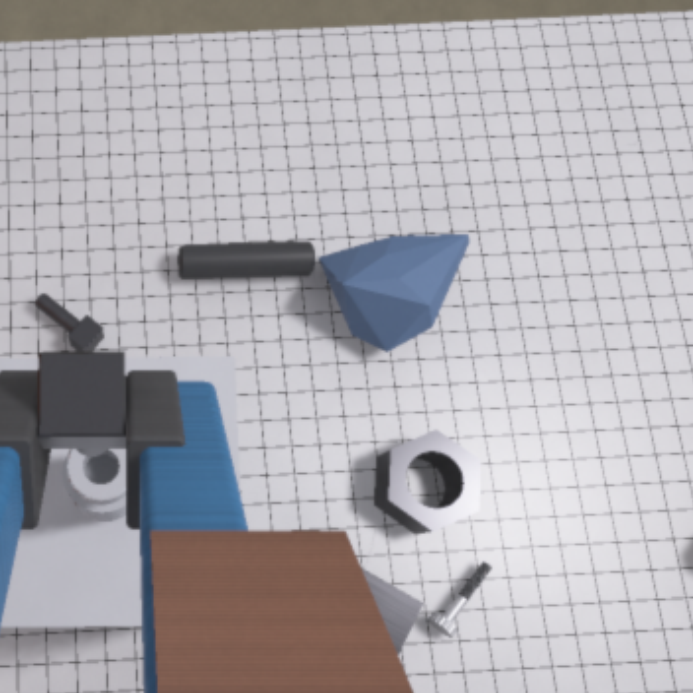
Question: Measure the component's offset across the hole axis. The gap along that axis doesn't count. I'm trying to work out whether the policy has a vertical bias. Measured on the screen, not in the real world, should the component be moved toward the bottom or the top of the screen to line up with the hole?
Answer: Top
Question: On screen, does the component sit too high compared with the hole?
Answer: No
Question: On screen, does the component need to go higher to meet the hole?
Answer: Yes
